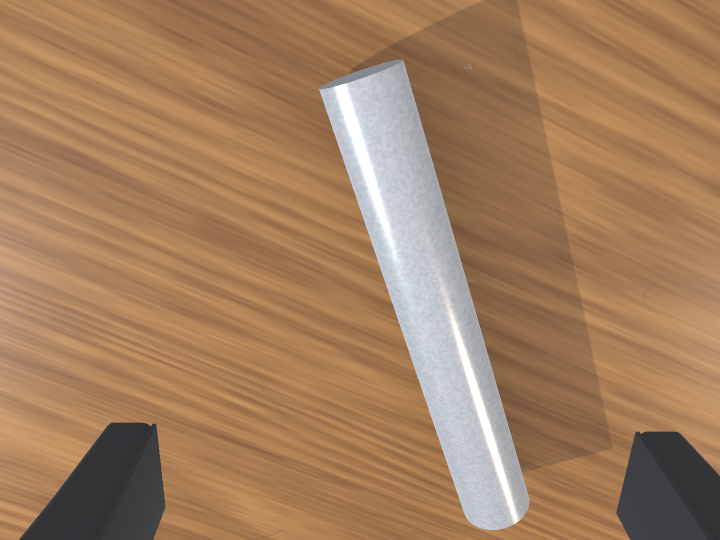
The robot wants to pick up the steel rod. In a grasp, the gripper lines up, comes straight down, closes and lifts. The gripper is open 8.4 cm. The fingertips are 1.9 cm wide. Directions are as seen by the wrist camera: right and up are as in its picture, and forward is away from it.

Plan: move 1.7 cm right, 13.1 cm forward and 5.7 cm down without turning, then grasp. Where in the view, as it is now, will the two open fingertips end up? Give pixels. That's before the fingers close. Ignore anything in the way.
(312, 508) and (528, 511)

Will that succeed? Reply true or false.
false
